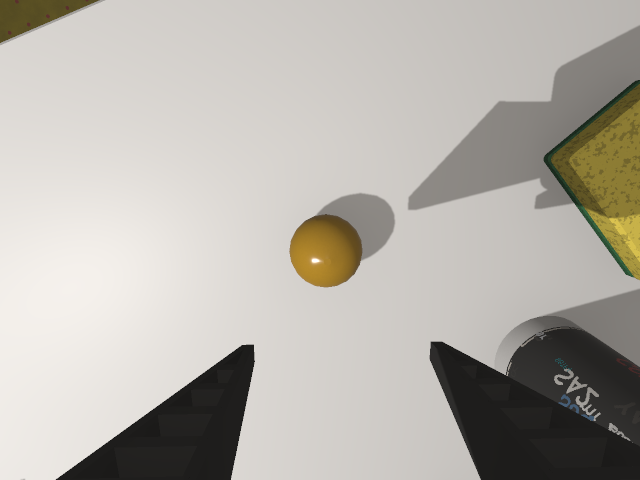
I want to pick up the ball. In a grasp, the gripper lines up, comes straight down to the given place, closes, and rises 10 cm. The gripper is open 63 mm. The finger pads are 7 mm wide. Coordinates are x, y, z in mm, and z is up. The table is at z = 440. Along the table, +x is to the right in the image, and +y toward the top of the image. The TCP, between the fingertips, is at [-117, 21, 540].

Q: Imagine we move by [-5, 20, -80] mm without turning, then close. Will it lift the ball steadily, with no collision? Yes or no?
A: Yes
